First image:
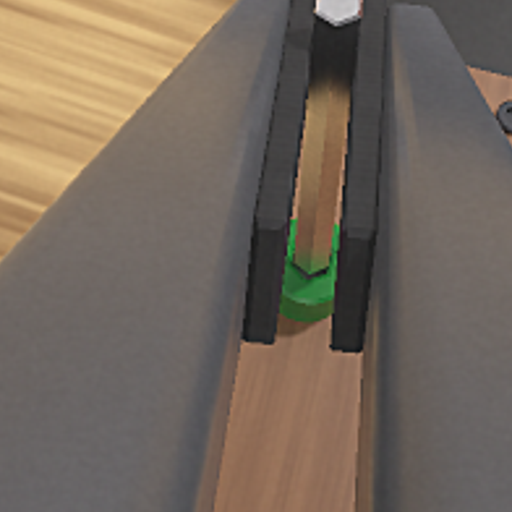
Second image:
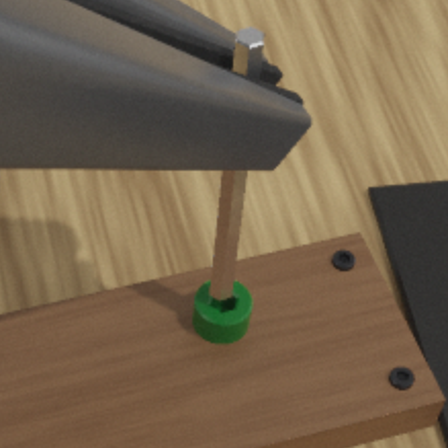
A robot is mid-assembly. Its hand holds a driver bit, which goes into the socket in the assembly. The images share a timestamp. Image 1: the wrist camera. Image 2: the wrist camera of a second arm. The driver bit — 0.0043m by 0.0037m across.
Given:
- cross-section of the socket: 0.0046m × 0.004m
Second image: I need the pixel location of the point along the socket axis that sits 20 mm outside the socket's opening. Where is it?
[235, 224]

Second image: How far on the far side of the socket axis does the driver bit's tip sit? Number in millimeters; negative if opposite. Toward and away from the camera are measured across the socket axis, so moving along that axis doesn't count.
-0.3

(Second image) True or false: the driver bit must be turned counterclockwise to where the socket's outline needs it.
False

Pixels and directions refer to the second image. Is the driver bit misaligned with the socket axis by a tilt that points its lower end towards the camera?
Yes

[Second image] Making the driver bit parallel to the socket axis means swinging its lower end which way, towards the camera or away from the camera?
Away

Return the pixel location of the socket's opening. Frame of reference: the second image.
[223, 299]

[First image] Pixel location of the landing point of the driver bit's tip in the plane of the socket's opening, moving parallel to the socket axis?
[309, 264]

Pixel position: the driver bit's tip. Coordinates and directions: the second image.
[220, 291]

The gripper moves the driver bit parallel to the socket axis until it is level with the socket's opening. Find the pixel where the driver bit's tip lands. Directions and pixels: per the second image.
[219, 300]

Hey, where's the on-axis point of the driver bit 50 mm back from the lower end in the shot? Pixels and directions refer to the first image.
[337, 22]

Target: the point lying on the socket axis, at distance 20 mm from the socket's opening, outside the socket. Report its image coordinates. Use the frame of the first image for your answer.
[329, 182]

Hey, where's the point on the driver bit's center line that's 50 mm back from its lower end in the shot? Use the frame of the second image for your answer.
[247, 56]

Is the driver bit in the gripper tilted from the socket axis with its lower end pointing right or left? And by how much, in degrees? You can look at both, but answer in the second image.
Right, 1°

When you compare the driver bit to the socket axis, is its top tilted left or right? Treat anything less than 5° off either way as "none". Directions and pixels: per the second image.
none

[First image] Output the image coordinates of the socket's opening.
[311, 257]

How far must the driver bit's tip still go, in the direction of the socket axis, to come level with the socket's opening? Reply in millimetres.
2.6 mm

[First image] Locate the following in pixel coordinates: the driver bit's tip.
[311, 255]

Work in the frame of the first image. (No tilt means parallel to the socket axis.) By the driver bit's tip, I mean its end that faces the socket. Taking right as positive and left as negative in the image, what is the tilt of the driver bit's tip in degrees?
3°
